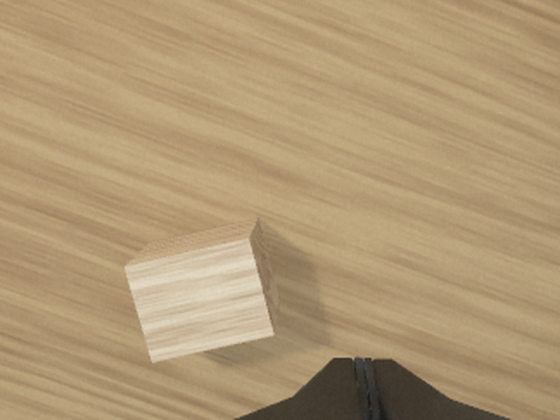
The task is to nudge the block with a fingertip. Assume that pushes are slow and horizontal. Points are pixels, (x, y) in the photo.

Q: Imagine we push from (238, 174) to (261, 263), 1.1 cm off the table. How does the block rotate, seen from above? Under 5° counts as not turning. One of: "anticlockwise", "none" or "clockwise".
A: clockwise
